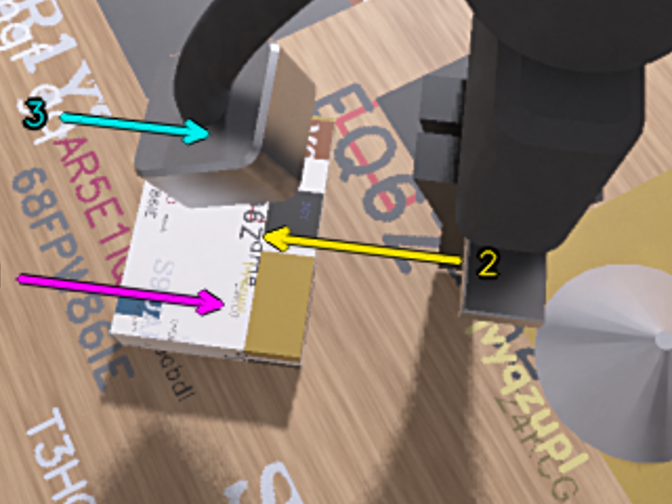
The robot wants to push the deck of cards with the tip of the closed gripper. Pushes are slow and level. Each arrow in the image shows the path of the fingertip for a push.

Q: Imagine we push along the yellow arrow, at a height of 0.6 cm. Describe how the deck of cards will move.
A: It slides along with almost no turn.
